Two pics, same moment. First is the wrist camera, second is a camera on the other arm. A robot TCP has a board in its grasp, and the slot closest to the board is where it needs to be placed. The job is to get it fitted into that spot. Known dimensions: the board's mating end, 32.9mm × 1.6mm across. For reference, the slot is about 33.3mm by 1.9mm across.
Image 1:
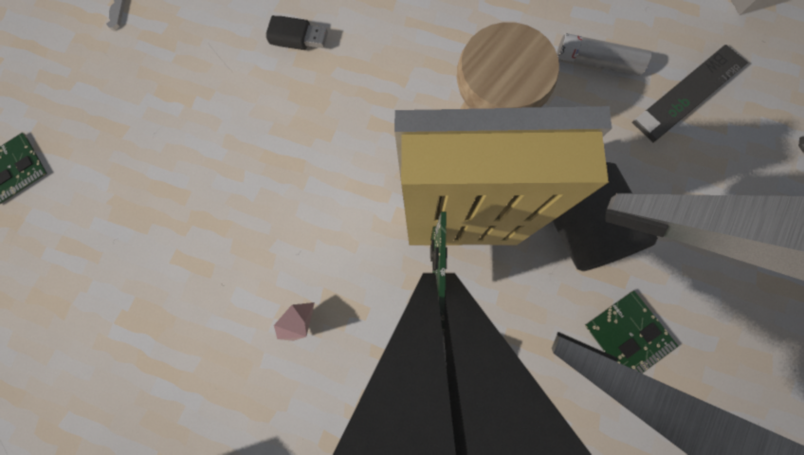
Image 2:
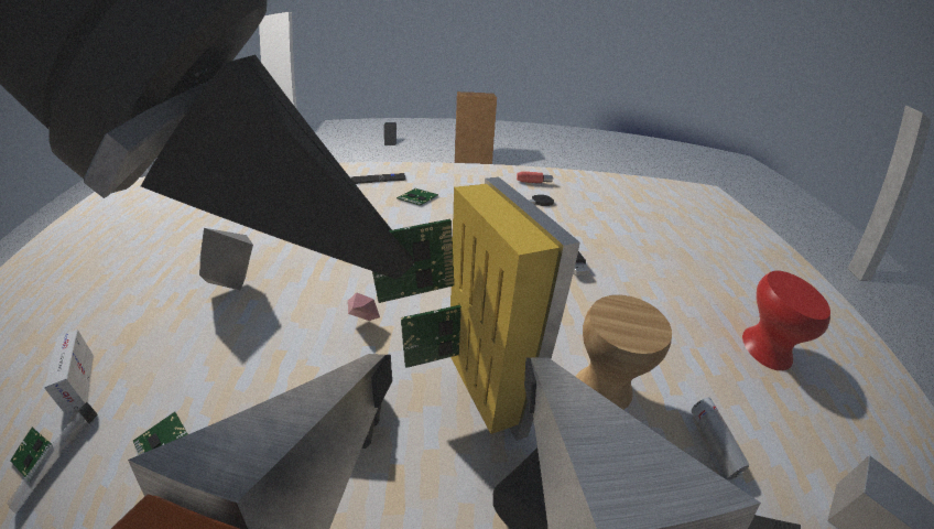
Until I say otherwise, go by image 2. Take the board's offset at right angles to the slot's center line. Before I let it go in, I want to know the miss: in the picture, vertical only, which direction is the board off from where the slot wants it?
Up
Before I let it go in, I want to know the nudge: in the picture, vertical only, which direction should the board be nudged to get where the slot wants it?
Down
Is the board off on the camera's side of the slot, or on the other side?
the camera's side
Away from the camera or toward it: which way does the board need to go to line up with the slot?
away
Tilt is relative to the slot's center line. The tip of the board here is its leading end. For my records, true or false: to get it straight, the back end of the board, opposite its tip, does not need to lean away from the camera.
True
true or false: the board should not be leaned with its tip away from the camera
false
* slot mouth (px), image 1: (440,210)
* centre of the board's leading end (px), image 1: (440,220)
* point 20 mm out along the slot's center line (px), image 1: (441,267)
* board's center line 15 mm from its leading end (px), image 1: (439,264)
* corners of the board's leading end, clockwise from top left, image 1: (441,211), (446,211), (439,227), (435,227)
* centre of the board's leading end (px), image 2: (452,253)
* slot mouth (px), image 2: (462,259)
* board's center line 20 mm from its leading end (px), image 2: (406,263)
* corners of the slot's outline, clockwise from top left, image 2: (462,223), (464,225), (461,291), (459,288)
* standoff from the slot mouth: 4.5 mm
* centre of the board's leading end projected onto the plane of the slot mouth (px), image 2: (462,252)
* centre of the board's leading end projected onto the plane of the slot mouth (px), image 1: (440,207)
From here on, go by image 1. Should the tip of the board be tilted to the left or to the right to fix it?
The tip should be tilted to the left.
